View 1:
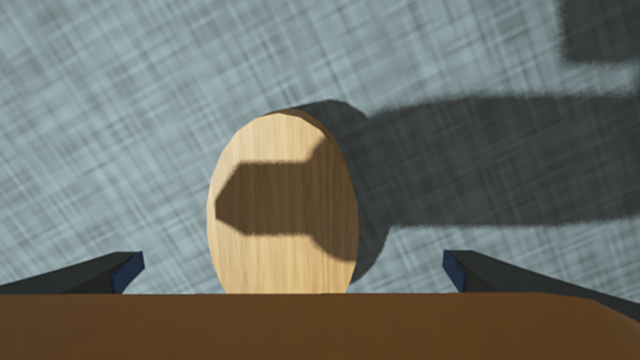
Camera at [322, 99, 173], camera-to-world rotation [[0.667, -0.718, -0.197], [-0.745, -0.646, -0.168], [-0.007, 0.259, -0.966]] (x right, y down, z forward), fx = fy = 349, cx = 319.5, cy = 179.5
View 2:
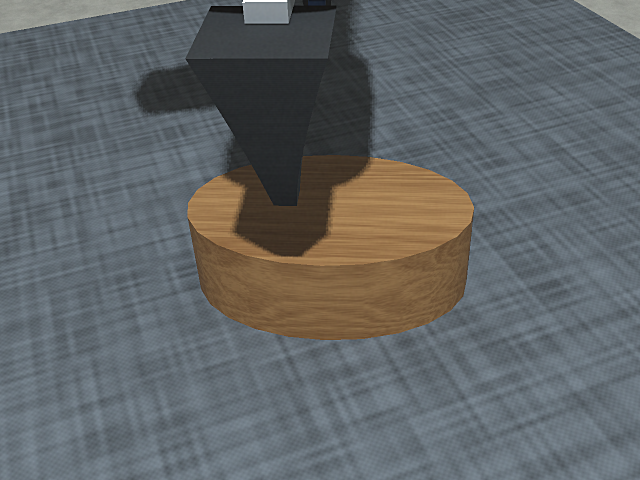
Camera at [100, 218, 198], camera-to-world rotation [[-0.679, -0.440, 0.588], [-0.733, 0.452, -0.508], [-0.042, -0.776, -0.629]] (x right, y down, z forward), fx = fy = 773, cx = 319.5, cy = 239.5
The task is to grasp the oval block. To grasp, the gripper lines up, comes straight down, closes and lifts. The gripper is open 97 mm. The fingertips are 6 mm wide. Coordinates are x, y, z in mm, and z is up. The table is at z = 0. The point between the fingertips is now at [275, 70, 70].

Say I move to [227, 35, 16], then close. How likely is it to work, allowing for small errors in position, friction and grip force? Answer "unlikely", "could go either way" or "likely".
unlikely

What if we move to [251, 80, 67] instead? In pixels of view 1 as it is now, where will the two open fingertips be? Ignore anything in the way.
[84, 283] and [365, 282]

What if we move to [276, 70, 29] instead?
[192, 212] and [412, 211]
